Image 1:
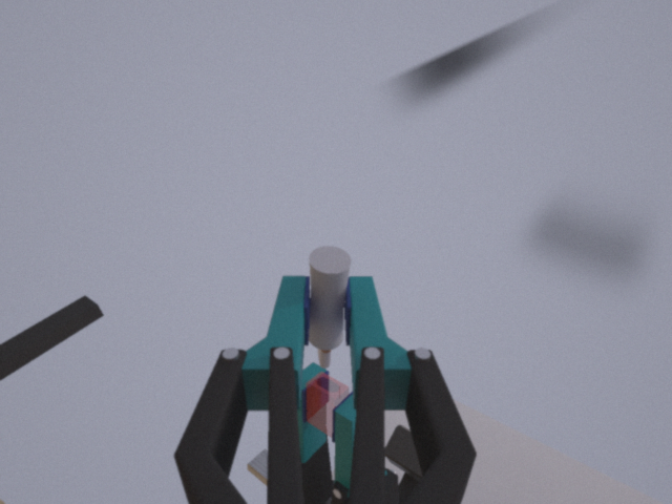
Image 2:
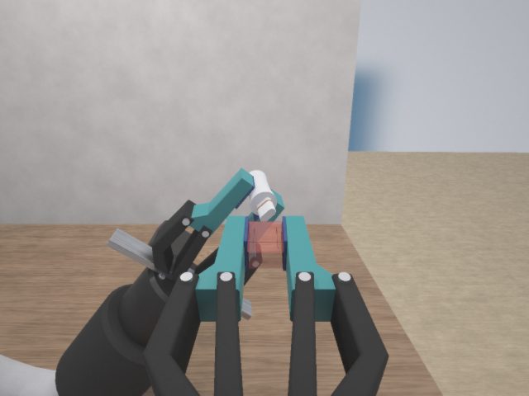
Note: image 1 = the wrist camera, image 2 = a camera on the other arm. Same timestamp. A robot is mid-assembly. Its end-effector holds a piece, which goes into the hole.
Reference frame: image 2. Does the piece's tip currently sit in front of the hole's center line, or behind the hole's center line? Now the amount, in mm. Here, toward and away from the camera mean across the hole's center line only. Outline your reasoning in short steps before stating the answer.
Image 2: leading end at [268, 215], hole at [265, 229]
Image 1: leading end at [323, 359], hole at [327, 384]
Let g be the gap along the axis, d the offset away from image 2's camera, and s the offset to the right in image 2
s ≈ 1.5 mm
In image 2 it looks 7.8 mm out along the axis: 0.61 g - 0.8 d + 0.01 s = 7.8
In image 1 it looks -1.8 mm across the axis (right is positive): -0.64 d - 0.77 s = -1.8
Solving: g = 14.1 mm, d = 1.0 mm
Answer: behind, 1.0 mm

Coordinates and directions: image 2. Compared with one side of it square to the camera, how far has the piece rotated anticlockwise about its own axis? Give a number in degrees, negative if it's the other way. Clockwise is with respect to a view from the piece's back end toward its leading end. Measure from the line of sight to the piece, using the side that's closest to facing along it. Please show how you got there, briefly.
Across its leading end, its midline runs from [261, 221] to [274, 209]
Square to the camera, that would run from [259, 218] to [276, 212]
So it's rolled about 23° clockwise
Answer: -23

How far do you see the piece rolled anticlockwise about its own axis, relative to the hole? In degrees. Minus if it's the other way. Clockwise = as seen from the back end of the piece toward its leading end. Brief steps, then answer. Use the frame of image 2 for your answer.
Across its leading end, its midline runs from [261, 221] to [274, 209]
Matched to the hole, that would run from [259, 216] to [276, 214]
So it's rolled about 40° clockwise
Answer: -40

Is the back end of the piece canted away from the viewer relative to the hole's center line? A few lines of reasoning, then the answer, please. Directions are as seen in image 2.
Leading end at [268, 215]
50 mm back along its center line: [256, 183]
If it were straight, that would be at [267, 174]
The difference has a component of 8.0 px away from the viewer
At about 1.24 px/mm, that's 8.0 / 1.24 = 6.5 mm
Its back end leans asin(6.5 / 50) = 7° that way, so its leading end points toward the viewer
Answer: yes
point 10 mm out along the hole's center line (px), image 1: [327, 366]
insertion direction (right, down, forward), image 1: [-0.02, 0.92, 0.39]
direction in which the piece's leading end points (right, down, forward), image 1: [-0.06, 0.82, 0.57]
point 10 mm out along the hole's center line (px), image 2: [265, 218]
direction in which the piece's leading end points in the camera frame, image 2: [0.16, 0.39, -0.91]
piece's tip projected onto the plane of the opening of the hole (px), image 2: [268, 230]
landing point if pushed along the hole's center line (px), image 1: [323, 384]

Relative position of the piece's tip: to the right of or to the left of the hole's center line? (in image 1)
left
